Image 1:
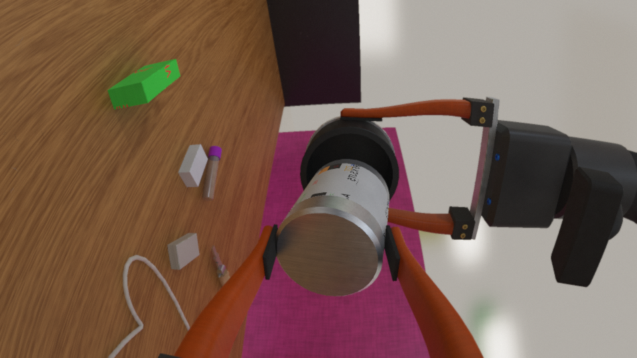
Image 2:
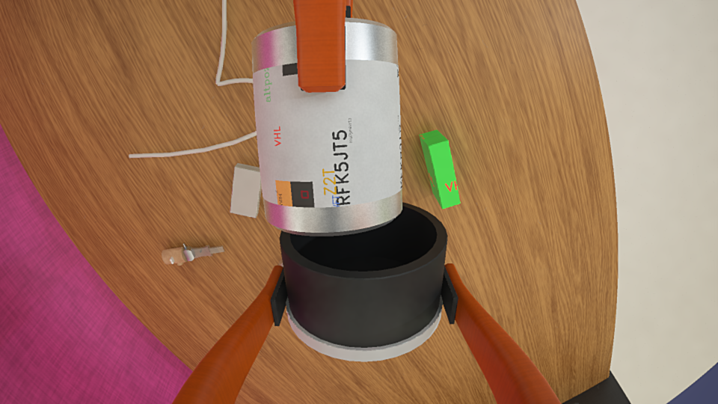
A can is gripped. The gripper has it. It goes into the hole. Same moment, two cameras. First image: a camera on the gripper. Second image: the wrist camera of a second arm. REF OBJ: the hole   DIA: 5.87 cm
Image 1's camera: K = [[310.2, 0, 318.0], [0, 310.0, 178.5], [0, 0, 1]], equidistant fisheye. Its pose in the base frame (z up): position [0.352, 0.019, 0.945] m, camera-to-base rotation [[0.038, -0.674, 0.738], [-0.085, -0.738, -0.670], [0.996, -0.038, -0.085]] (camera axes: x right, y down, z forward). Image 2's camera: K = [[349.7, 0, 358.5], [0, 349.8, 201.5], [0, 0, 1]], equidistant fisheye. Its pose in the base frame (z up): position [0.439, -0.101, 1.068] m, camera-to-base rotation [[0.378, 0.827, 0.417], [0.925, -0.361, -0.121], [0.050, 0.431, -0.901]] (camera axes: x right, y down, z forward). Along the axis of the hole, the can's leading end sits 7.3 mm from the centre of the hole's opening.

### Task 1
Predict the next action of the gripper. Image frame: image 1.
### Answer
Tilt the can's back end 8 degrees to the right, pivoting on its leading end. Shift the can 11.5 mm nearer to the camera. Then guide it straight in.
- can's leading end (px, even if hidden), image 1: (349, 196)
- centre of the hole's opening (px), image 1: (349, 176)
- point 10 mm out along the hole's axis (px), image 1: (349, 181)
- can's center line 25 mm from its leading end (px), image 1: (342, 214)
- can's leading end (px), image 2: (333, 213)
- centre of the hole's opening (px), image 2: (363, 229)
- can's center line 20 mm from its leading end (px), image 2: (330, 163)
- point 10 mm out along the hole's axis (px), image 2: (363, 206)
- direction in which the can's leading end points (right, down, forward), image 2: [0.05, 0.96, 0.26]
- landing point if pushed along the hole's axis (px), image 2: (334, 230)
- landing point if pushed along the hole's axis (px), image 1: (349, 191)
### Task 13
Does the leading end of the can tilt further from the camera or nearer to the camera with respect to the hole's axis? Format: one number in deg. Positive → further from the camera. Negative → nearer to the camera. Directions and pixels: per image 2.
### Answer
-8
